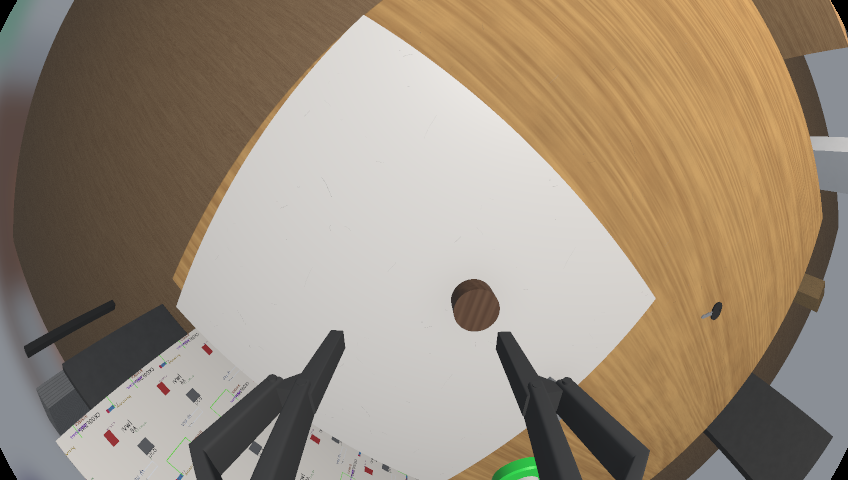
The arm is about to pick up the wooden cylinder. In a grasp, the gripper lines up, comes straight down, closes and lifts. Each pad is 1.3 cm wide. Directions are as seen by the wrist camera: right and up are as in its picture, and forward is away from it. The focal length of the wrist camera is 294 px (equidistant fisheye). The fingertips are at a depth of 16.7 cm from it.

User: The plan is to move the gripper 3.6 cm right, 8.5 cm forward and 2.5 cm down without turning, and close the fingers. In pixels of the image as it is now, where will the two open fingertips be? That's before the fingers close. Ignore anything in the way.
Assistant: [410, 336] and [511, 334]

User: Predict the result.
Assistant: The fingers miss it, and close on air.

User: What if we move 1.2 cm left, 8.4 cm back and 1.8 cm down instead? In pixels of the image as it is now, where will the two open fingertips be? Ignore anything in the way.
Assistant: [268, 443] and [513, 457]

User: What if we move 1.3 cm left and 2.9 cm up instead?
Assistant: [321, 291] and [476, 294]

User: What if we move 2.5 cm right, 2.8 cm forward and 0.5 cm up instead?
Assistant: [389, 321] and [521, 319]

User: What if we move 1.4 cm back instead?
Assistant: [337, 347] and [502, 349]

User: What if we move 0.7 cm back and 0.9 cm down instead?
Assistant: [342, 357] and [498, 359]

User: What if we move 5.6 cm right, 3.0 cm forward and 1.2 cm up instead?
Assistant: [435, 310] and [560, 306]

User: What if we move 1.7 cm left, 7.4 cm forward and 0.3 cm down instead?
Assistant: [347, 313] and [455, 315]

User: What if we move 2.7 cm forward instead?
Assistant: [354, 327] and [487, 328]
